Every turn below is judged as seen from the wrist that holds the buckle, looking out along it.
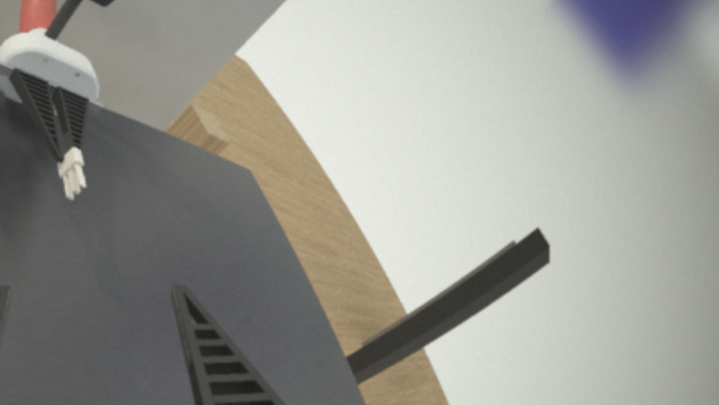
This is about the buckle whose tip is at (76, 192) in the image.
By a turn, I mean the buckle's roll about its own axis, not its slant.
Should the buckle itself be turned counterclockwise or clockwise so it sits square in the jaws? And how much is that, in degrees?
Clockwise, 8 deg
